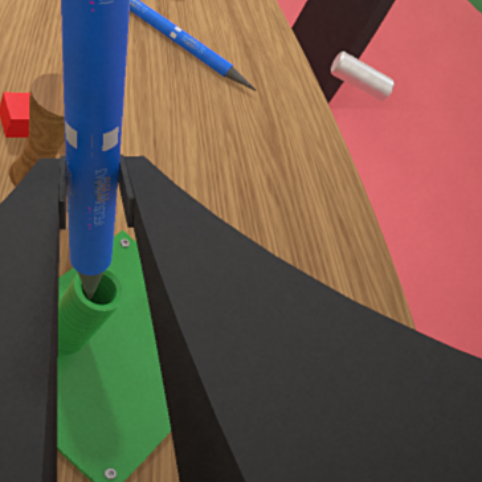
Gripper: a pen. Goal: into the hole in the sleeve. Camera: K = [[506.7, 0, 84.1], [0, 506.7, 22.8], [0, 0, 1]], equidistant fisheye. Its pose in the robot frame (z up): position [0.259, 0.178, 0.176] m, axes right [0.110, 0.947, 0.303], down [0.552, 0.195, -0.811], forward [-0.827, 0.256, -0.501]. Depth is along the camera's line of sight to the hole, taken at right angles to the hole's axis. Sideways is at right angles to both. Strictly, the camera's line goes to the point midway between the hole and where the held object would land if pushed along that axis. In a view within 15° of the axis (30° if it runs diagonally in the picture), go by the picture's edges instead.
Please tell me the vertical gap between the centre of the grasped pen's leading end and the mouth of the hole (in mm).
4.1 mm
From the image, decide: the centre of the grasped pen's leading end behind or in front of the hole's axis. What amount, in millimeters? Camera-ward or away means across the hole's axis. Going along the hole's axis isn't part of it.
in front, 8.1 mm
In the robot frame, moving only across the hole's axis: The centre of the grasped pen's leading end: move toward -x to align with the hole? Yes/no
yes
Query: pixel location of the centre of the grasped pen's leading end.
[89, 297]
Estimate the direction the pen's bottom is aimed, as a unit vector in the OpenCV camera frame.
[0.00, 0.84, 0.54]
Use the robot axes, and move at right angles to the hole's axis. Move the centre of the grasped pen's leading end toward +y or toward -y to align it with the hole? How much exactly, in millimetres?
+y, 5.5 mm
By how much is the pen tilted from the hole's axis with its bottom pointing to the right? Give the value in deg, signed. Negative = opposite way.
14
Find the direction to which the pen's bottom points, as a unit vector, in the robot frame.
[0.01, 0.30, -0.95]
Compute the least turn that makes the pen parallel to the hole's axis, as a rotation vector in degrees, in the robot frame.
[-18, 1, 0]
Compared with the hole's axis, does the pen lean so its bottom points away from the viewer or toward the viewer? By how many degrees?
away, 10°
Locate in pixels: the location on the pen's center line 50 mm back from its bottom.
[92, 195]
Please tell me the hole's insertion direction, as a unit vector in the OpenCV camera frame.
[-0.30, 0.81, 0.50]
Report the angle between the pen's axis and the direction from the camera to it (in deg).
26°
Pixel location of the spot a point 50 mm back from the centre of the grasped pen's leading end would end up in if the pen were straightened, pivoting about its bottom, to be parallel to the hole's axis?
[160, 197]
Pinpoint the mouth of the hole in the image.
[100, 287]
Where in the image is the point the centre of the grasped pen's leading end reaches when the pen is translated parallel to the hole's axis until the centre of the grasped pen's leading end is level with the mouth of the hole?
[85, 303]
